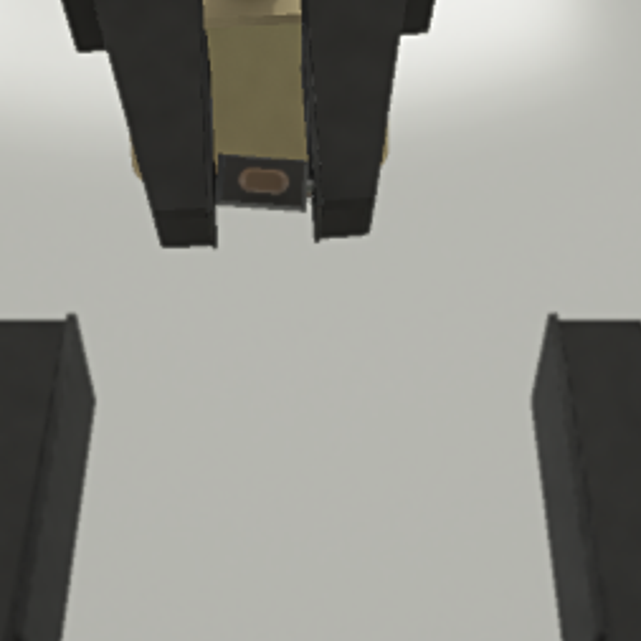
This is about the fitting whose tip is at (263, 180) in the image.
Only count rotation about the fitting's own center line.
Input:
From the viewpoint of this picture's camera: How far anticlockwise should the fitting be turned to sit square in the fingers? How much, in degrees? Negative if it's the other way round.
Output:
7.9
